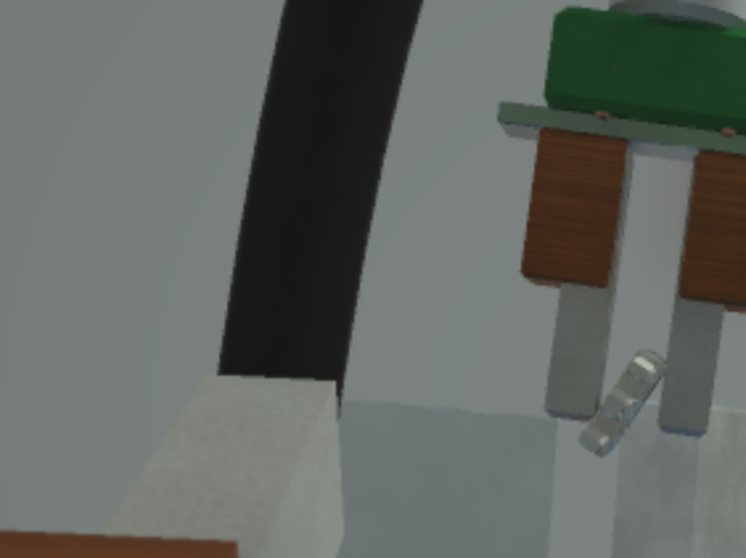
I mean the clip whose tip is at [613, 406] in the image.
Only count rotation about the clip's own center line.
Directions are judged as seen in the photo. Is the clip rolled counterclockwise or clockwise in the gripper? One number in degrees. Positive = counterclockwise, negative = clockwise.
-26
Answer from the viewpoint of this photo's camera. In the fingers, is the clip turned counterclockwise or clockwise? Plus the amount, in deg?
Clockwise, 26°
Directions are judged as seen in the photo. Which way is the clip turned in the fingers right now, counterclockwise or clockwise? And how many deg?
Clockwise, 26°
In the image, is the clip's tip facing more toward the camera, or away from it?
Toward
